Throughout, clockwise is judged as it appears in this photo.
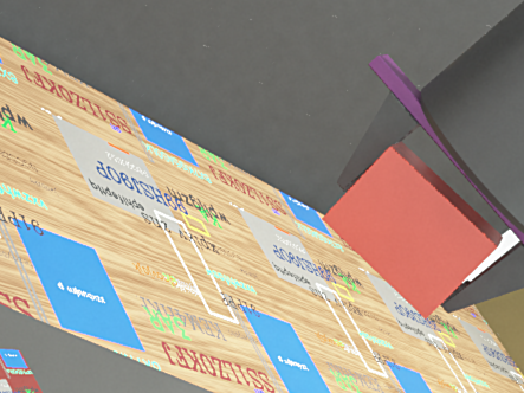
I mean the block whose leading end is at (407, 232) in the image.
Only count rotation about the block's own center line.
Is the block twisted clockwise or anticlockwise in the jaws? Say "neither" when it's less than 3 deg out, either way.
anticlockwise
